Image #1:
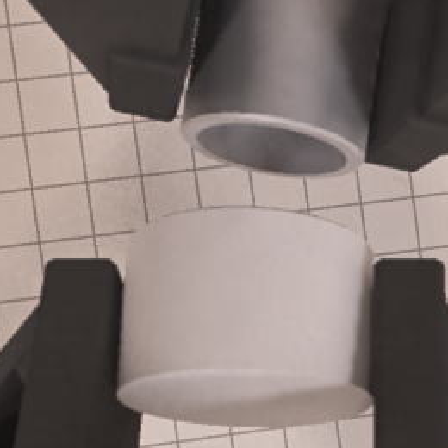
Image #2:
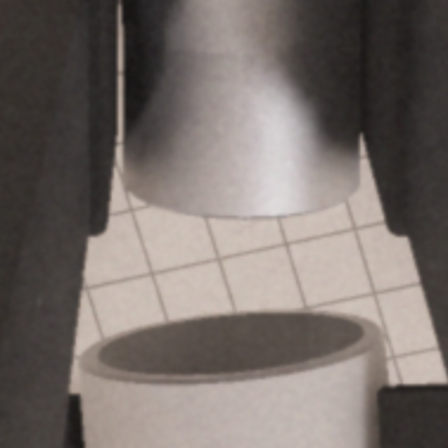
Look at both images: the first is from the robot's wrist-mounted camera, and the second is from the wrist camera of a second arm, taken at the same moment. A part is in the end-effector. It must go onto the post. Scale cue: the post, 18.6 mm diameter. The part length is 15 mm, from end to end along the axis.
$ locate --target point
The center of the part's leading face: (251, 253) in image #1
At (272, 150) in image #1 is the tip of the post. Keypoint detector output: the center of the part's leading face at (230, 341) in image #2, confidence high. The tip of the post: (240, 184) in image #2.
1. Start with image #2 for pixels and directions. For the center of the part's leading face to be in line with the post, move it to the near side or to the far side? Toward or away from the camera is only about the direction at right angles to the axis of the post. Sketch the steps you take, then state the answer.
Image #2: leading end at (230, 341), post at (240, 184)
Image #1: leading end at (251, 253), post at (272, 150)
Let g be the gap along the axis, d the offset away from image #2's camera, and s the offset to the right in image #2
s ≈ -0.8 mm
In image #2 it looks 11.8 mm out along the axis: 0.96 g - 0.29 d = 11.8
In image #1 it looks 10.0 mm out along the axis: 0.96 g + 0.29 d + 0.02 s = 10.0
Solving: g = 11.4 mm, d = -3.1 mm
Answer: far side

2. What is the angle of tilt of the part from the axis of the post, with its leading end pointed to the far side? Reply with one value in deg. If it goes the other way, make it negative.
9

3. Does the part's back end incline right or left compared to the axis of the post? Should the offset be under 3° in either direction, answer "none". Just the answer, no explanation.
right

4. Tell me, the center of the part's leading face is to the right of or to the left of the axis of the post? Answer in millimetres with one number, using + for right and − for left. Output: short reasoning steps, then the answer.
Leading end at (230, 341), post at (240, 184)
Gap along the axis ≈ 11.4 mm
Pushed straight on, it lands at (231, 195)
Its miss has a component of 9.8 px left
Scale that way ≈ 12.91 px/mm
Offset = 9.8 / 12.91 = 0.8 mm
Answer: -0.8

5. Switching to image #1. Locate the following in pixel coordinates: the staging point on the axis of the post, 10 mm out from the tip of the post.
(257, 246)

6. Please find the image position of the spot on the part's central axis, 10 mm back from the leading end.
(248, 352)

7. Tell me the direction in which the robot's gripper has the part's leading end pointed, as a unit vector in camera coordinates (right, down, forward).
[0.00, -0.96, 0.26]

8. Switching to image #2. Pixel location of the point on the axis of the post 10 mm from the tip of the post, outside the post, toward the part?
(240, 309)

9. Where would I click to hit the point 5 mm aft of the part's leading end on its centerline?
(237, 408)

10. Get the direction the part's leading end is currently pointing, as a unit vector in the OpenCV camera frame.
[-0.09, -0.99, 0.11]

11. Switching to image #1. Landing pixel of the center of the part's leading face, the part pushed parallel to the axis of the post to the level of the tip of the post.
(268, 140)
